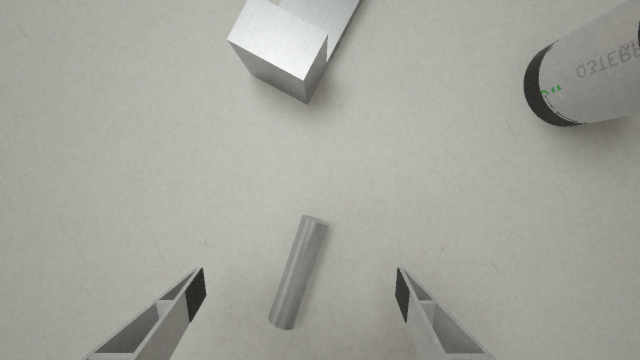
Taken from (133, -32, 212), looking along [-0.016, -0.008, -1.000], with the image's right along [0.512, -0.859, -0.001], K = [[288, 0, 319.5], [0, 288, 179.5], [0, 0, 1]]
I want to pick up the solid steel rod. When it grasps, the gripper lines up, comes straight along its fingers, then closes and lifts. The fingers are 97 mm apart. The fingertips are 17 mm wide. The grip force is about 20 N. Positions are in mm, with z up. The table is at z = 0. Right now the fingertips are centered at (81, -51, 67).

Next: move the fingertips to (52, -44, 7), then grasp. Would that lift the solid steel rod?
Yes.

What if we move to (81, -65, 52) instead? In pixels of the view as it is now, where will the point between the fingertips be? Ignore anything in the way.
(324, 285)
